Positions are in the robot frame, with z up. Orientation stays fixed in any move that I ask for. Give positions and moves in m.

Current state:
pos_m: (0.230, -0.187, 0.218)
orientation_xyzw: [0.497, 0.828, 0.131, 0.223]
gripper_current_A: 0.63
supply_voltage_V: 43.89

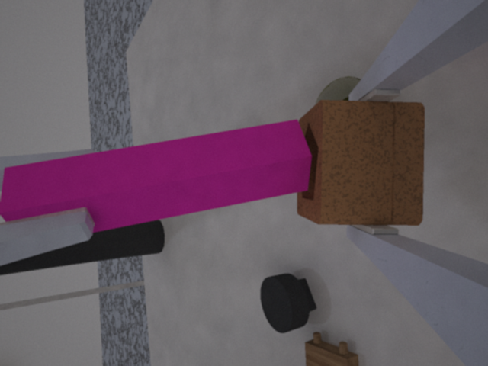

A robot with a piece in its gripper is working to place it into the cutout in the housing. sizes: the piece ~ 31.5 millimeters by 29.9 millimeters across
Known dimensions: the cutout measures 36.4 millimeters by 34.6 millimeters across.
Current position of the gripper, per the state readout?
(0.230, -0.187, 0.218)
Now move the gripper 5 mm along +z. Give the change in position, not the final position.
(0.000, 0.000, 0.005)
